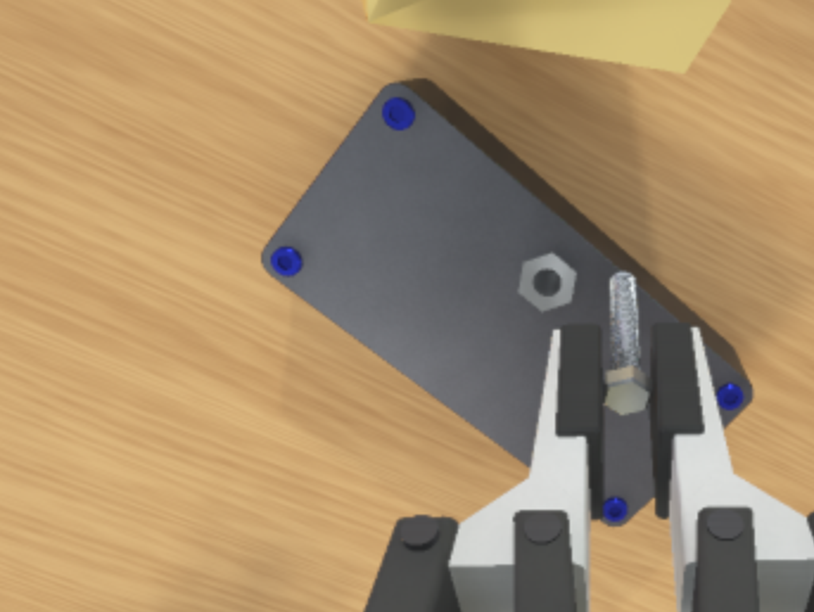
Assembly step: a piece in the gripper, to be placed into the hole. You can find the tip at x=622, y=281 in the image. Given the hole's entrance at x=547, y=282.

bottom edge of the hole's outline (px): x=547, y=296
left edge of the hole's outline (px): x=532, y=282
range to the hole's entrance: 17.8 cm
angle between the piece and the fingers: 0°
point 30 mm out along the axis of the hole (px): x=539, y=326
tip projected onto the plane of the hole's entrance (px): x=619, y=257
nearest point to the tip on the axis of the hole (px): x=542, y=309
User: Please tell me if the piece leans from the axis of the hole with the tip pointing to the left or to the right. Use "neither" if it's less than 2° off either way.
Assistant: neither
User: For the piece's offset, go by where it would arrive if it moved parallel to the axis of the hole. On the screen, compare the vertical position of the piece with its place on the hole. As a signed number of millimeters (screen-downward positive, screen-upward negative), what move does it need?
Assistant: +5.6 mm
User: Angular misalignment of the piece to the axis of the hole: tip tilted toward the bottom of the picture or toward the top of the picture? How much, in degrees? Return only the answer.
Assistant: 21° up
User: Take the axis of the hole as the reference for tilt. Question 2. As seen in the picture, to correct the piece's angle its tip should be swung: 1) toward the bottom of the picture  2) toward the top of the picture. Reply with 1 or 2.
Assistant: 1
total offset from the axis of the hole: 1.68 cm
